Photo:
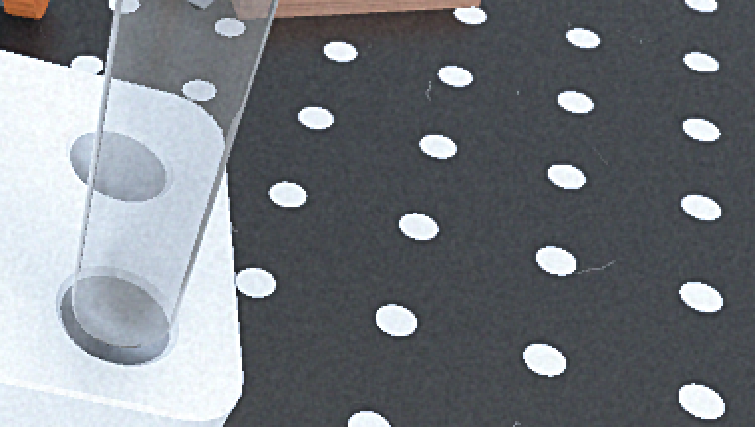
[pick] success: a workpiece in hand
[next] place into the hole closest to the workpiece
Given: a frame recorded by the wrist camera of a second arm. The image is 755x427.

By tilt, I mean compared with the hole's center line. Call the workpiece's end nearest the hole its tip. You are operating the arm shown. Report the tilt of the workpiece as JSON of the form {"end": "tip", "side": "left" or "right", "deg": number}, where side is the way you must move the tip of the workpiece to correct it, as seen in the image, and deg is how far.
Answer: {"end": "tip", "side": "left", "deg": 6}

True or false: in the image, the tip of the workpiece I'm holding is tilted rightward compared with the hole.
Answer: True

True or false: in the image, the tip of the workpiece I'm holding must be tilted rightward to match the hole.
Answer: False

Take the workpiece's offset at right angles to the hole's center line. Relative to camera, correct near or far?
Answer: Far

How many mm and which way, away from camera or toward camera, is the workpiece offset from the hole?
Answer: 3.9 mm toward the camera.

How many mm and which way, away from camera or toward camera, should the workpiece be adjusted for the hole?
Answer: 3.9 mm away from the camera.

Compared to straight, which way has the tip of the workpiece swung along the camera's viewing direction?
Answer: Away from the camera

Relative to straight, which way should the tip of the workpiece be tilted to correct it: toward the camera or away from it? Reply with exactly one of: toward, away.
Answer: toward
